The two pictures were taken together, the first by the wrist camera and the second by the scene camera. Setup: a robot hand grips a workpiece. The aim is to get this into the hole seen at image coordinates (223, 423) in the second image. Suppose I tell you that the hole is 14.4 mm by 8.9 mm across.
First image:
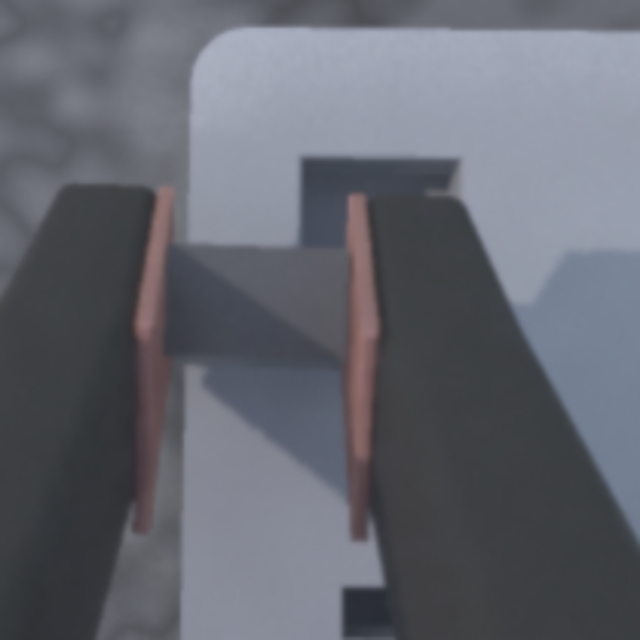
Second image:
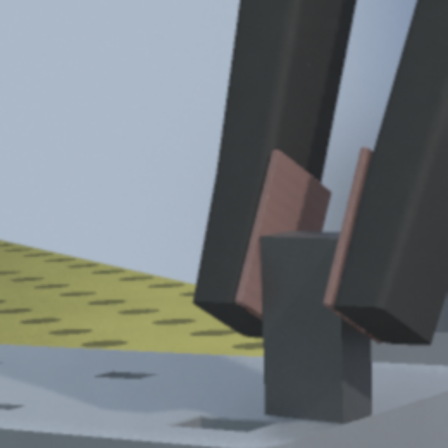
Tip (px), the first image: (263, 319)
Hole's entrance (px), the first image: (381, 207)
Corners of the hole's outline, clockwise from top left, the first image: (301, 157), (460, 159), (462, 258), (300, 256)
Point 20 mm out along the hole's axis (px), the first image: (397, 181)
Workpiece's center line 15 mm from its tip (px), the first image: (259, 310)
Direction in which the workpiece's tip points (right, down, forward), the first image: [0.02, 0.24, 0.97]
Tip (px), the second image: (318, 414)
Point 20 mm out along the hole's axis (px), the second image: (216, 294)
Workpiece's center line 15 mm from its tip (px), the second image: (316, 318)
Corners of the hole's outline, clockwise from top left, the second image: (167, 425), (200, 415), (279, 421), (247, 431)
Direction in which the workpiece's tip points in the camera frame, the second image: [0.06, 0.99, 0.15]
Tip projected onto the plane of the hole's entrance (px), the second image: (318, 417)
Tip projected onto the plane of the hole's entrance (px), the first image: (263, 320)
